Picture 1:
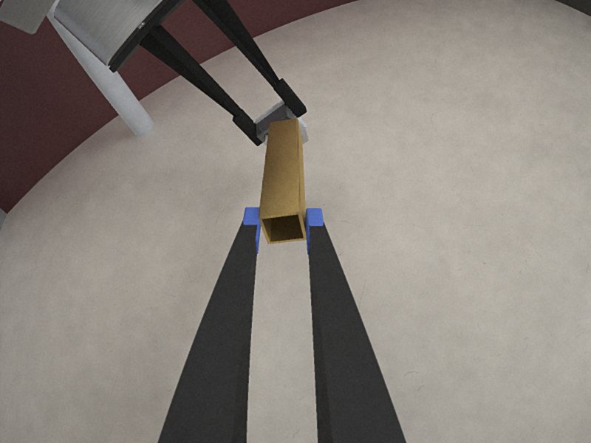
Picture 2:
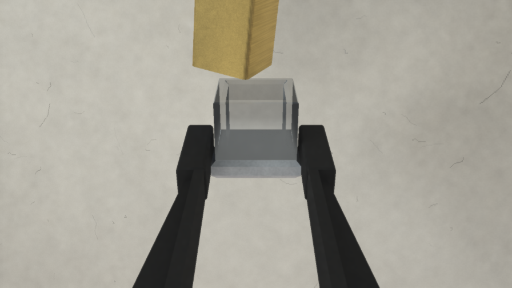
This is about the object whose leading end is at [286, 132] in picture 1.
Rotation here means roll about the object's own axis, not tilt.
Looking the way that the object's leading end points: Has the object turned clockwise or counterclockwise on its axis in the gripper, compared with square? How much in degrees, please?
12° counterclockwise

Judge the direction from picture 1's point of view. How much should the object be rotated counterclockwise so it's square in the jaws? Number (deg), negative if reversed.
-12

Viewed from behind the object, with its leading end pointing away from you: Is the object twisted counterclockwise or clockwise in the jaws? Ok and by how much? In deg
12° counterclockwise

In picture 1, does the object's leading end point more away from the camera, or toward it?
Away

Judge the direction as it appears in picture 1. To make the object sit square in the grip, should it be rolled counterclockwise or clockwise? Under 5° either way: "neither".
Clockwise
